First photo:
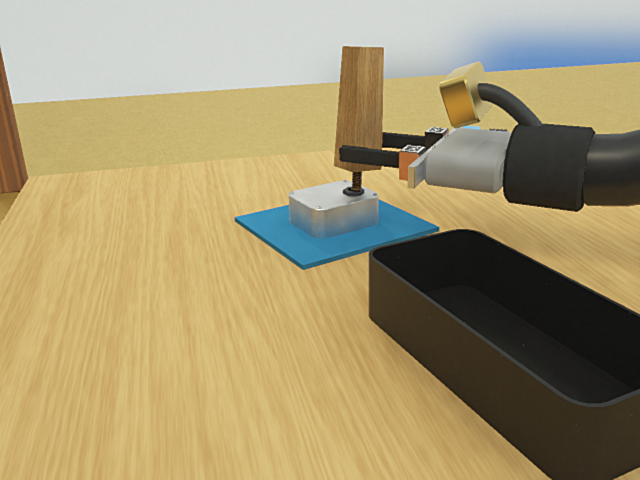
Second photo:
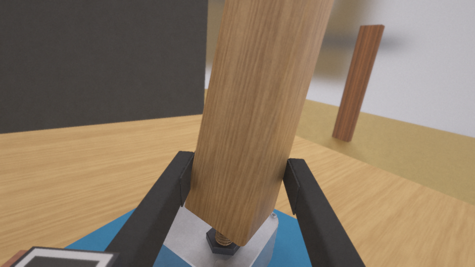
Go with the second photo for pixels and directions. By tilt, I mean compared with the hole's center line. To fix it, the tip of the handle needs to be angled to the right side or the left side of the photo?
It needs to be angled to the right side.
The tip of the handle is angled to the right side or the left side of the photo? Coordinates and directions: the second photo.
It is angled to the left side.
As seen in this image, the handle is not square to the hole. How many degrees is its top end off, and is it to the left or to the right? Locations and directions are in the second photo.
7 degrees, to the right
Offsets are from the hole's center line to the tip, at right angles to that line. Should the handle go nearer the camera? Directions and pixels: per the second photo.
No
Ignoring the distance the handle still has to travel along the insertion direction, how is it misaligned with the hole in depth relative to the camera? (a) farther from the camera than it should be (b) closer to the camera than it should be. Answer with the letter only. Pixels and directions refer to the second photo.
b
